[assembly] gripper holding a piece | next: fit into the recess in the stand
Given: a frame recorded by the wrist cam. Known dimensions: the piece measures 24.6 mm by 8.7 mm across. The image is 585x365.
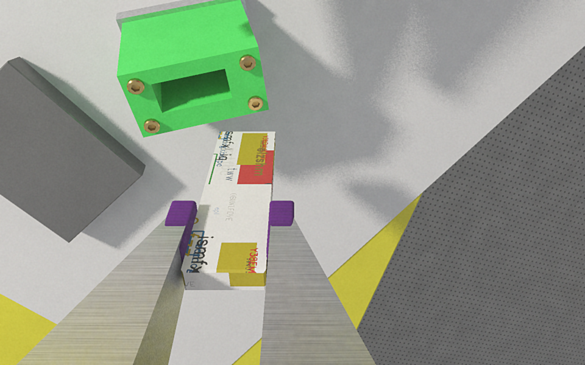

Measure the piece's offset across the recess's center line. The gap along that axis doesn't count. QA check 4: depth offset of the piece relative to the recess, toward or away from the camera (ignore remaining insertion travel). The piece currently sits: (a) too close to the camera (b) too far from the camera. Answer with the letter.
b
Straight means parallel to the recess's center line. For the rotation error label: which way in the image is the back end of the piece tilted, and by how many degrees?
Left, 12°
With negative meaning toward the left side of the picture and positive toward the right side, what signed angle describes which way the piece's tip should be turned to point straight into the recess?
-12°
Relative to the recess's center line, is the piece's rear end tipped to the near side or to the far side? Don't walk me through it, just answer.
near side
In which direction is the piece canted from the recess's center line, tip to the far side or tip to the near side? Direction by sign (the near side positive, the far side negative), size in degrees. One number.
-9
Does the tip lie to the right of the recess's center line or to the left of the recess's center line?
right
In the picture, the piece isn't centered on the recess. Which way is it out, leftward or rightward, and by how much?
Rightward, 19.0 mm
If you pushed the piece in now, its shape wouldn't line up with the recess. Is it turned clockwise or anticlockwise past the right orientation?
It's turned clockwise past it.
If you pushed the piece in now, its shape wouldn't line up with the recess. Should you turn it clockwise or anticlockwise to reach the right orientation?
Turn it anticlockwise.
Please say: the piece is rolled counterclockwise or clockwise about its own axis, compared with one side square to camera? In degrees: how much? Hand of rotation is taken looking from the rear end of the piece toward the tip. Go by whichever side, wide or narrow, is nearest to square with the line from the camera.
11 degrees counterclockwise
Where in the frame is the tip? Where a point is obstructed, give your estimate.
(248, 139)
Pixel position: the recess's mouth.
(192, 91)
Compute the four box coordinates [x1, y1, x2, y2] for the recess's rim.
[151, 68, 232, 113]
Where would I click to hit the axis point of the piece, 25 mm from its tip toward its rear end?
(243, 169)
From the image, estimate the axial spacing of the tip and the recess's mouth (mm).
4.9
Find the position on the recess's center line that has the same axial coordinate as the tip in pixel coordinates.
(193, 97)
